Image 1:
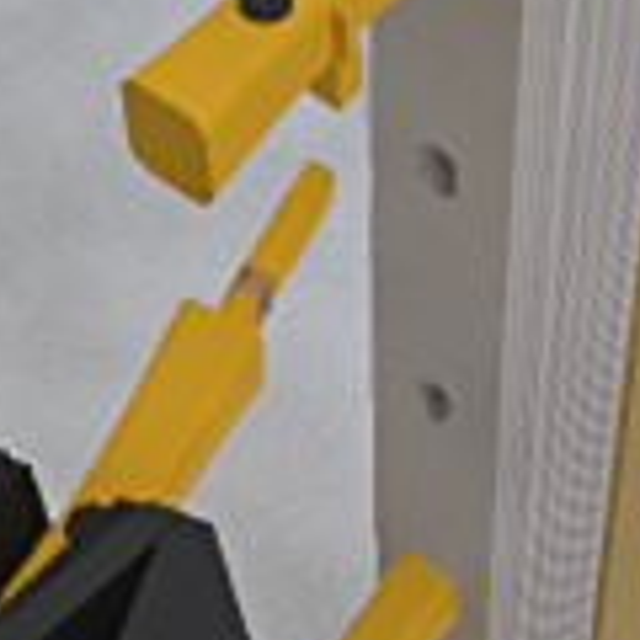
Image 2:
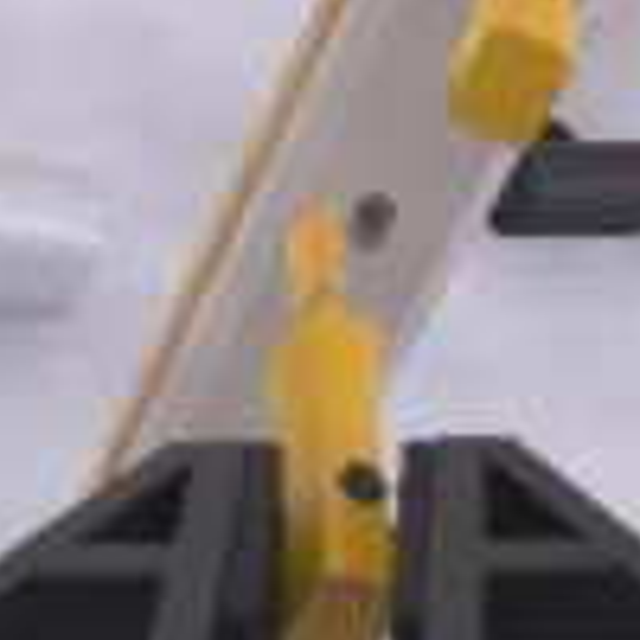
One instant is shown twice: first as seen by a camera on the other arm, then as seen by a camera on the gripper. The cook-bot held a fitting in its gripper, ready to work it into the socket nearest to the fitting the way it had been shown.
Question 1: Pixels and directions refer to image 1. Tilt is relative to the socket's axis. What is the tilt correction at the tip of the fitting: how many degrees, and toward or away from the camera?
5° toward the camera
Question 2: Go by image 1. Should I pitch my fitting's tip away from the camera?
No.
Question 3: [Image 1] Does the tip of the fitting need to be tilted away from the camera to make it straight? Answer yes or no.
no
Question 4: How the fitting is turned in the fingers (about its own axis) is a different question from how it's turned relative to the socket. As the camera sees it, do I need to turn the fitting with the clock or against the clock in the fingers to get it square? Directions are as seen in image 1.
against
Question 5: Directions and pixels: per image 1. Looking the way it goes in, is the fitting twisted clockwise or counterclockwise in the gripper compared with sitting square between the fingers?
It's twisted clockwise in the gripper.
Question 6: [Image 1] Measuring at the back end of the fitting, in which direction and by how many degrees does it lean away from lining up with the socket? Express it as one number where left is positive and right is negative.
-10°
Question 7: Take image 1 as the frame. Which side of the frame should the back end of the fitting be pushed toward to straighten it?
Left
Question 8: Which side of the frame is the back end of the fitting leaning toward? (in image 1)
Right
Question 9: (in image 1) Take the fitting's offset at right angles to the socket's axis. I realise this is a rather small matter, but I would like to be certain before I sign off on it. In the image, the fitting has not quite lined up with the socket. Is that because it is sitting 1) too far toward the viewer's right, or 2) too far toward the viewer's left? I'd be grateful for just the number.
2
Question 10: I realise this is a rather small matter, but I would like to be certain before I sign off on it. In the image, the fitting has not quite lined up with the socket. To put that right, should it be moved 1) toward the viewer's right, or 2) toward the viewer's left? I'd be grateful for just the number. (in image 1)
1
